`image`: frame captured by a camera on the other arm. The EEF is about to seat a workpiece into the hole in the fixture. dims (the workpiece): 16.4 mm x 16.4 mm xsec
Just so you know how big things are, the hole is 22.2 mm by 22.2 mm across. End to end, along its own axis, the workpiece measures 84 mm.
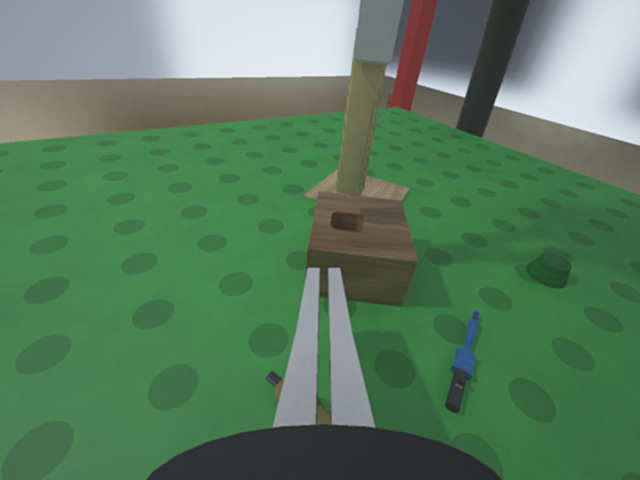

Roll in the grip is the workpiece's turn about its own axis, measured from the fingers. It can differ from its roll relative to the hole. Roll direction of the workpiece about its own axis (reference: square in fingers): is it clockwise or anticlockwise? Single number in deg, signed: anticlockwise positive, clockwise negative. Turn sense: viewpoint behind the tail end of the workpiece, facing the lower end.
-12
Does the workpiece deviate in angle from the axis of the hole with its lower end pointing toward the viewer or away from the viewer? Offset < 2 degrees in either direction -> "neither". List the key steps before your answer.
If it were straight, the workpiece would be seen about 63° from end-on
It's seen about 70° from end-on
Its tail end leans 70 - 63 = 7° away from the viewer, so its lower end points toward the viewer
Final answer: Toward
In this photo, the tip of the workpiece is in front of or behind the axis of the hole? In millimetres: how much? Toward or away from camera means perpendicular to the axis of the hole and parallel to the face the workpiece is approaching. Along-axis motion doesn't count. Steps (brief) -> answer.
Lower end at (349, 189), hole at (347, 221)
Gap along the axis ≈ 20.4 mm
Pushed straight in, it lands at (345, 216)
Its miss has a component of 4.5 px away from the viewer
Scale that way ≈ 0.8 px/mm
Offset = 4.5 / 0.8 = 5.6 mm
Final answer: 5.6 mm behind
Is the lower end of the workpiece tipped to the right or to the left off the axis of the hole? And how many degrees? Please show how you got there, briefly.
Lower end at (349, 189)
50 mm back along its center line: (363, 105)
If it were straight, that would be at (362, 106)
The difference has a component of 0.0 px to the right
At about 1.83 px/mm, that's 0.0 / 1.83 = 0.0 mm
Its tail end leans asin(0.0 / 50) = 0° that way
Final answer: 0 degrees
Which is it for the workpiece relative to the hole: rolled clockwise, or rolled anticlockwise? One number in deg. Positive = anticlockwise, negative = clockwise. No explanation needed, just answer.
-13
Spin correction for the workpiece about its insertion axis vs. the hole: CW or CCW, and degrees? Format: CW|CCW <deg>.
CCW 13
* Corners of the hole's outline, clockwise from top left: (331, 210), (363, 214), (364, 232), (329, 228)
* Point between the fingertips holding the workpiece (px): (370, 64)
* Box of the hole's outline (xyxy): [329, 210, 364, 232]
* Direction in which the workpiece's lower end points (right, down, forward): [-0.10, 0.85, 0.51]
